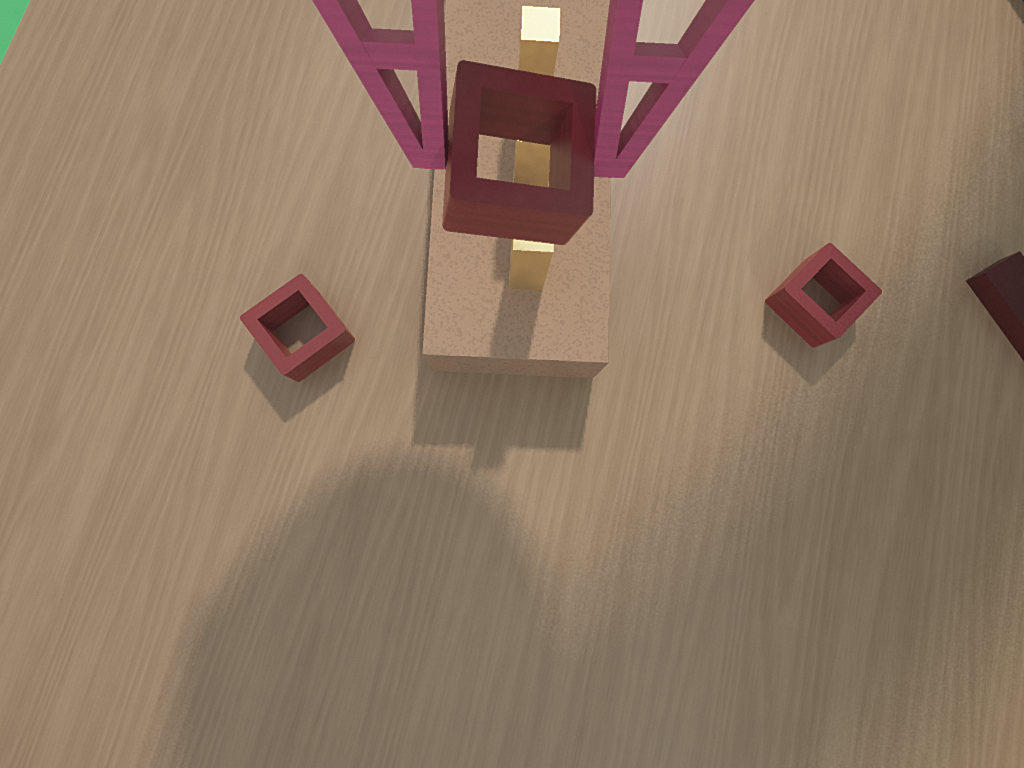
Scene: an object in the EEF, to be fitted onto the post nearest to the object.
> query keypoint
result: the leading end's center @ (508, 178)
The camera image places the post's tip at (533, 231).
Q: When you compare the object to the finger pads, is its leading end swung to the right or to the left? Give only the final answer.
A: Left
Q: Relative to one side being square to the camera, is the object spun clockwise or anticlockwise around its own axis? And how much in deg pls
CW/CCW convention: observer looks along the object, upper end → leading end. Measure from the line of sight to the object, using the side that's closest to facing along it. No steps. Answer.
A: Anticlockwise, 19°
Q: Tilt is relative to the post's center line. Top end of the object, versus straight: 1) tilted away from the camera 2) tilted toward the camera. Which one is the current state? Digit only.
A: 2
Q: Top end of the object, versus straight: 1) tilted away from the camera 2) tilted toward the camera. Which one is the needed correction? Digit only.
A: 1
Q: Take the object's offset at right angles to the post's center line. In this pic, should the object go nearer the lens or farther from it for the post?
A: Farther
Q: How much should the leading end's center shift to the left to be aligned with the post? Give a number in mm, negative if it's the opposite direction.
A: -5.5
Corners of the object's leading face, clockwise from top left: (449, 108), (571, 128), (567, 246), (441, 231)
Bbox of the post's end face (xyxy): [512, 211, 554, 251]
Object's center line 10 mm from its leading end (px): (523, 145)
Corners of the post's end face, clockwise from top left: (514, 211), (554, 214), (553, 251), (512, 249)
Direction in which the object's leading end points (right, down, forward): [-0.21, 0.11, 0.97]
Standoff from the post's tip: 28.9 mm
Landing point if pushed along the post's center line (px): (504, 250)
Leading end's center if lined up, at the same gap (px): (547, 154)
